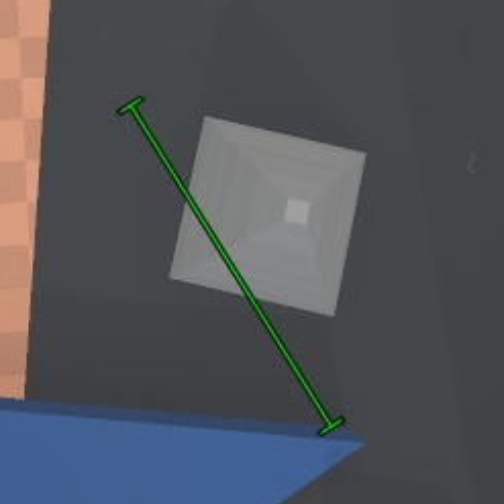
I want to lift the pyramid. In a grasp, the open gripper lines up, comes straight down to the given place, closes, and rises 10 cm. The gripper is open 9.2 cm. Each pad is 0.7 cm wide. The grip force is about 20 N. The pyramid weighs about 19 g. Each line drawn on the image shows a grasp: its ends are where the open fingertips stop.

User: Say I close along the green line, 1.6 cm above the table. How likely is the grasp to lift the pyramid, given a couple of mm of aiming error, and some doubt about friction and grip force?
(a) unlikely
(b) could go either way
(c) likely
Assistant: a
